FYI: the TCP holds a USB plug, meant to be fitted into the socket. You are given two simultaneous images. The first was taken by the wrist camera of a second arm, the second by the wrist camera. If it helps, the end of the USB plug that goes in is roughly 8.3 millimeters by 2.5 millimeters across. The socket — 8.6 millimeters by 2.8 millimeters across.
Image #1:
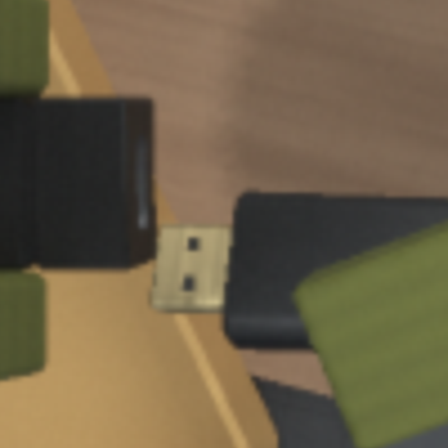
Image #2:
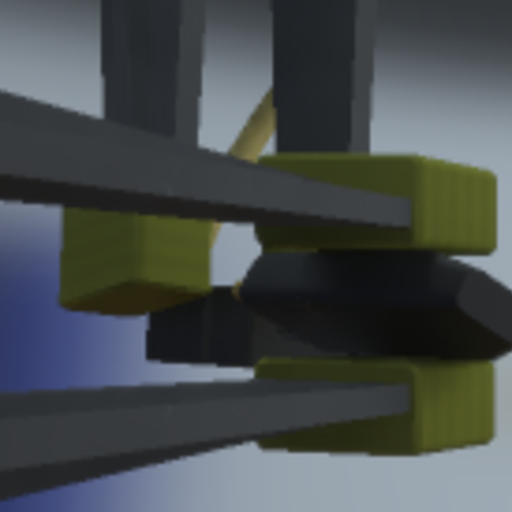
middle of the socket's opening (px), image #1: (141, 181)
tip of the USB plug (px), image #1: (157, 266)
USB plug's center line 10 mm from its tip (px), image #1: (268, 271)
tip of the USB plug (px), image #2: (264, 303)
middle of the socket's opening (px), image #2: (312, 331)
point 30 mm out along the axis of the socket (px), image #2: (478, 337)
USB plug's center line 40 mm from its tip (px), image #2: (488, 307)
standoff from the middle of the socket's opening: 2.0 mm
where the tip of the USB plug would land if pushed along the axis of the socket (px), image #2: (253, 303)
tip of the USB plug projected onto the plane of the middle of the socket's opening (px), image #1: (134, 266)

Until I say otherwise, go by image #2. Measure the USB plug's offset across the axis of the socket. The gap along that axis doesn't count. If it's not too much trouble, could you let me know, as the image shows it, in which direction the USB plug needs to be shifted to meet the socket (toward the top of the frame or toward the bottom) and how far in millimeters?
Toward the bottom of the frame, 3.1 mm

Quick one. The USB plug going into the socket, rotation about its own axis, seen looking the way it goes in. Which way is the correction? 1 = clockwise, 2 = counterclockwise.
2

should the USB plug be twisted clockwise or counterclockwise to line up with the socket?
counterclockwise

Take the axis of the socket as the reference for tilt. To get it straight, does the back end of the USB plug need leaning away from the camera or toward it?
Away from the camera

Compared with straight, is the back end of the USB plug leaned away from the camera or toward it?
Toward the camera

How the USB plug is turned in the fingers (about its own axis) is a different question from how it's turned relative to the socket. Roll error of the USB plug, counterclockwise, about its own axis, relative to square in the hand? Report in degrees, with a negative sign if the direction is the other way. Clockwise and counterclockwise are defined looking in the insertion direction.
-29

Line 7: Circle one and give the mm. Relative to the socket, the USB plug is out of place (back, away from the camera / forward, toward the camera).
Forward, toward the camera, 7.3 mm

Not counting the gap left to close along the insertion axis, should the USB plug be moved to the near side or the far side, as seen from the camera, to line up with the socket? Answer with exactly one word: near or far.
far
